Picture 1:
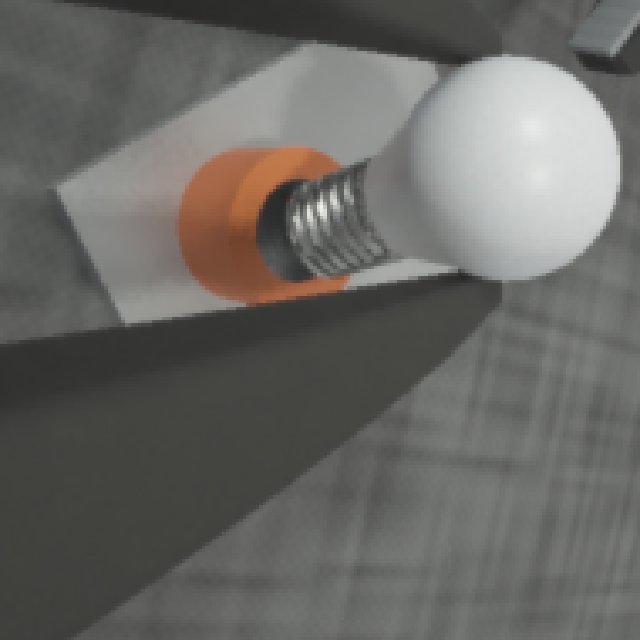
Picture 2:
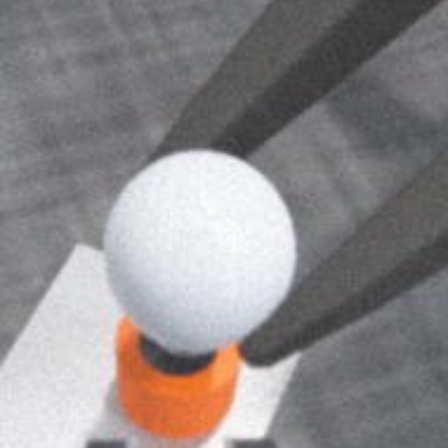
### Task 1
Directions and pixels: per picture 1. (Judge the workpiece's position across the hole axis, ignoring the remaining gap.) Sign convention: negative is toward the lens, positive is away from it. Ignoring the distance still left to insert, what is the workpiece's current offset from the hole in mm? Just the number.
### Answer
-1.2
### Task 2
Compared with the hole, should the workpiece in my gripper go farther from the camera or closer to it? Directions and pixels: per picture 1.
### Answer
It should go farther from the camera.
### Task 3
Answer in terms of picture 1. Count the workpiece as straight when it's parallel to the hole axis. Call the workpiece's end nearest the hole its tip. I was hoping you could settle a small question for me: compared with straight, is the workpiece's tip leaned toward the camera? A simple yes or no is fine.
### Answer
Yes
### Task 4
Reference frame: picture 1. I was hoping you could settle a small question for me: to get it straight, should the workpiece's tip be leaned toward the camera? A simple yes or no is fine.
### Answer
No
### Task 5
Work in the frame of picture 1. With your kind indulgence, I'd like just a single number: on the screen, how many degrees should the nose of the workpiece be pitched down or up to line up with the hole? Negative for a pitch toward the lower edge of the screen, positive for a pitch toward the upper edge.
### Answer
+18°
